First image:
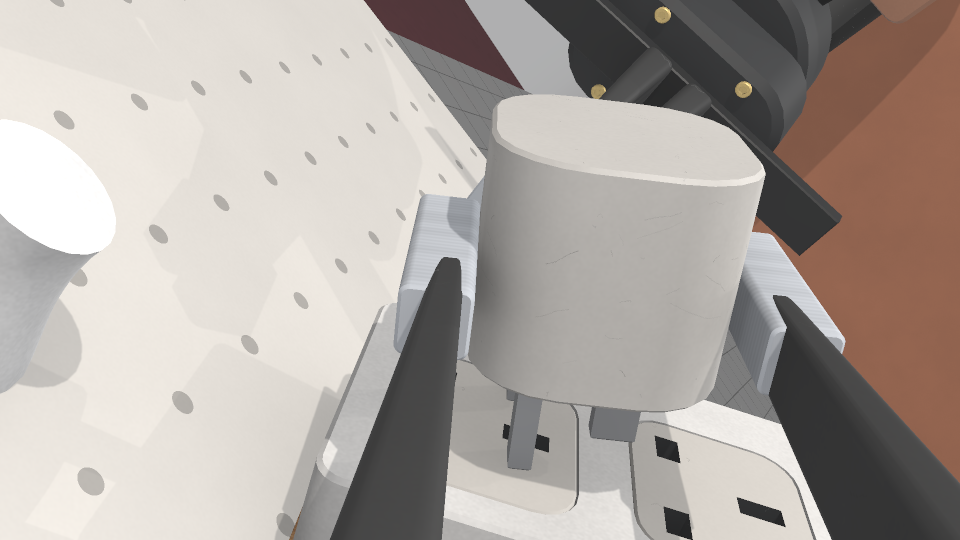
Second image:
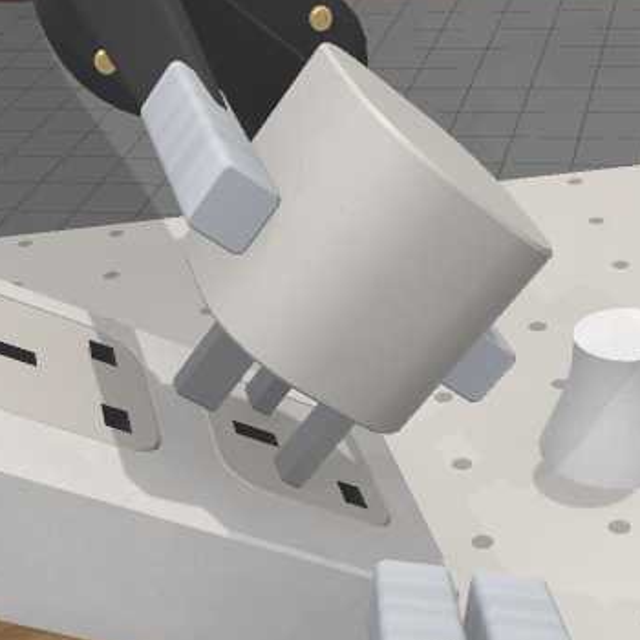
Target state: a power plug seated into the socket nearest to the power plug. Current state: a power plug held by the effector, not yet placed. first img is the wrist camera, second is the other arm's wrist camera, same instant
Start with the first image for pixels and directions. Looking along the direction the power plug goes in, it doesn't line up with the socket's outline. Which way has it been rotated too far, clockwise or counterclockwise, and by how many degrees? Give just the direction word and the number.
counterclockwise 3.9
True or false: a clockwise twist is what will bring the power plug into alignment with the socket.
True
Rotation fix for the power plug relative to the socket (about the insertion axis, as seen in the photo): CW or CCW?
CW
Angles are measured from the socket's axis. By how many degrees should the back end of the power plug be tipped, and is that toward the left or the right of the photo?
10.7°, toward the right.
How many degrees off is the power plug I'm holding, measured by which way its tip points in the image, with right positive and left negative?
10.7°
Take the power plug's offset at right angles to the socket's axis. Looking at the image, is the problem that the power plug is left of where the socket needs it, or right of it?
It's right of it.
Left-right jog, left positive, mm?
14 mm
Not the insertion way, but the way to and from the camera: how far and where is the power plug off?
5 mm too far from the camera
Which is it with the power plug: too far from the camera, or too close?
Too far from the camera, 5 mm.
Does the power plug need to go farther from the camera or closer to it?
Closer to the camera, by 5 mm.
